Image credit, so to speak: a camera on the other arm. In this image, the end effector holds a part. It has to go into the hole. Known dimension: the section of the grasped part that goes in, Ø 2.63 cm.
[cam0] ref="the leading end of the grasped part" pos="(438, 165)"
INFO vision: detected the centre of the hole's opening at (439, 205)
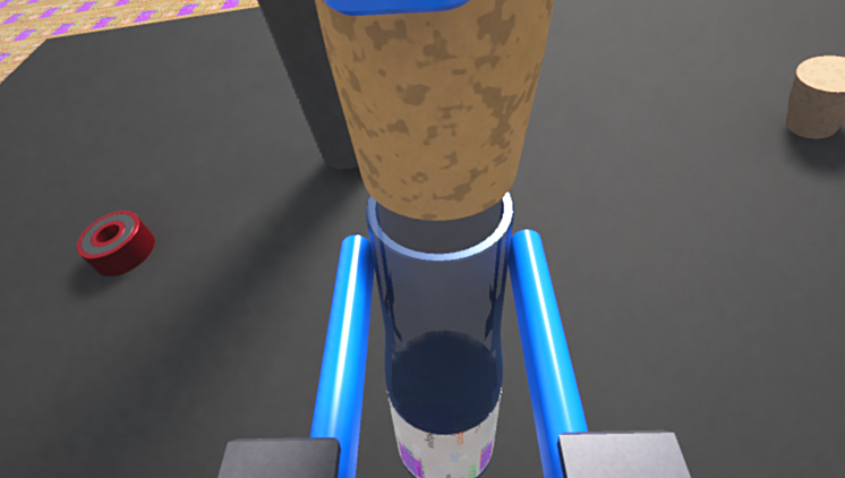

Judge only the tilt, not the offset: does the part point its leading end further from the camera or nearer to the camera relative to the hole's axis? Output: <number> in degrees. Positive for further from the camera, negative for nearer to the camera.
0

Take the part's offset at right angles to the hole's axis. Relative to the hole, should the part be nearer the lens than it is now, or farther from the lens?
Farther

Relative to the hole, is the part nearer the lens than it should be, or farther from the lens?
Nearer

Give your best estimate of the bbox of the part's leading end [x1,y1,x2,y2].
[361, 120, 516, 220]

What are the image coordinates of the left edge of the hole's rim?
(375, 207)

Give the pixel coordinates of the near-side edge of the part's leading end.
(440, 220)

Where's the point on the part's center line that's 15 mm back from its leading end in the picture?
(436, 73)

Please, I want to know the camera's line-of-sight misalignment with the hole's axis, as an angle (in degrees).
46

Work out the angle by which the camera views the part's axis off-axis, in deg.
50

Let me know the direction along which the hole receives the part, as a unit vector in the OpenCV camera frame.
[0.04, 0.67, 0.74]

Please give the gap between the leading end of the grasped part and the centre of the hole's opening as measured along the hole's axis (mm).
25.8

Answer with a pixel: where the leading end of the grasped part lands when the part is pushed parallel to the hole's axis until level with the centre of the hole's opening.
(441, 274)

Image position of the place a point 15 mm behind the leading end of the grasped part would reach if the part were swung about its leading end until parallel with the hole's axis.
(436, 73)
